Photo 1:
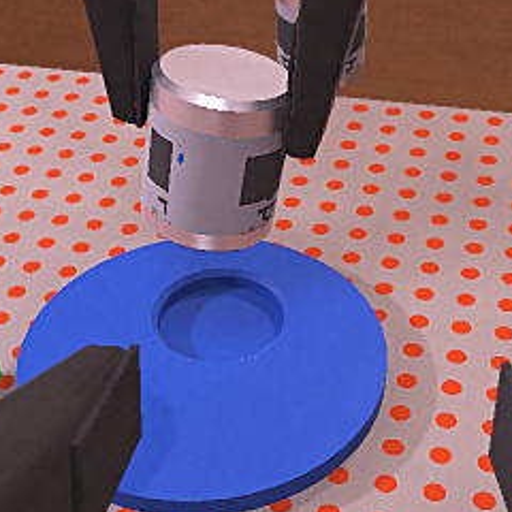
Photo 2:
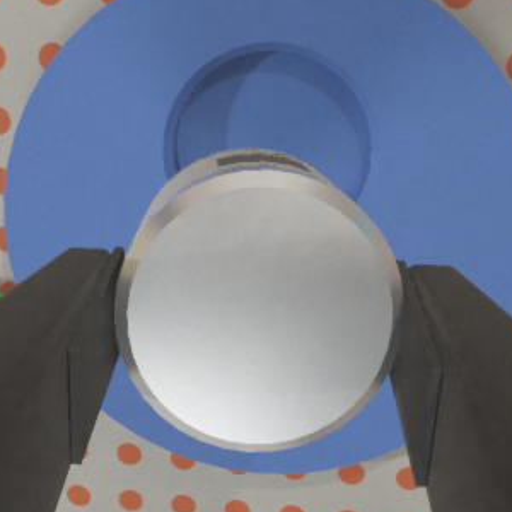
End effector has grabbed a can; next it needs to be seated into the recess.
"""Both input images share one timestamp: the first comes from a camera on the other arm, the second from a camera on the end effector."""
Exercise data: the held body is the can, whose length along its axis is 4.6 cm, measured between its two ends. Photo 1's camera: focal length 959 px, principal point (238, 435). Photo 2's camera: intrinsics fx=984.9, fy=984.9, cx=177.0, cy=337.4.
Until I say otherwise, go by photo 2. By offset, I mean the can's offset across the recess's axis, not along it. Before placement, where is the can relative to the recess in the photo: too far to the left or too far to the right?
It's too far to the right.

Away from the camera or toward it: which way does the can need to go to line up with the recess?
toward

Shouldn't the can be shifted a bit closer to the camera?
Yes

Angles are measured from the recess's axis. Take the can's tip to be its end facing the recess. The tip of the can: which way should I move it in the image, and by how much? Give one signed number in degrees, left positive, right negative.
-5.2°

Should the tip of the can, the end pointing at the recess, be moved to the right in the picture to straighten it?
Yes

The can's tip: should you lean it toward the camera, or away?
toward

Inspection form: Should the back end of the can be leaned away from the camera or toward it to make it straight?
The back end should be leaned 11.4° away from the camera.

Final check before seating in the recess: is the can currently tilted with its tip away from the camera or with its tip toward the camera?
It is tilted with its tip 11.4° away from the camera.
